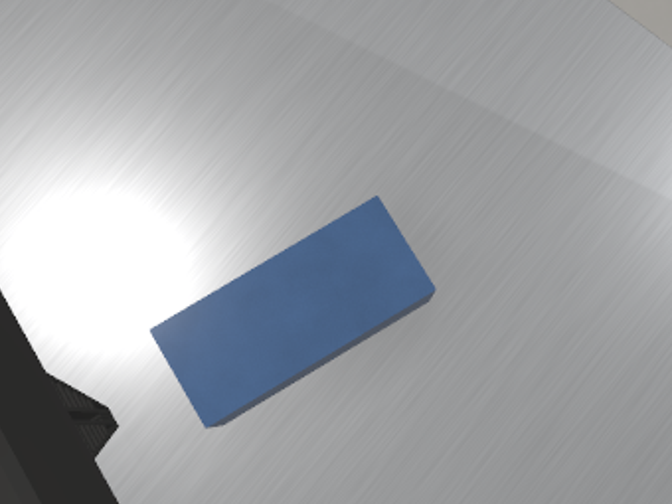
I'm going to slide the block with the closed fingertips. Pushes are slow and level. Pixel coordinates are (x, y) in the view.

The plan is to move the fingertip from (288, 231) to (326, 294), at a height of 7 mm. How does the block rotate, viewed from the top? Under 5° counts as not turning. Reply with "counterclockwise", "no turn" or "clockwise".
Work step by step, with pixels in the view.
In the view, it goes mostly down.
The center of mass is at (297, 314).
The push's line passes right of the center of mass.
Pushing down, right of the center of mass, turns it clockwise.
Answer: clockwise
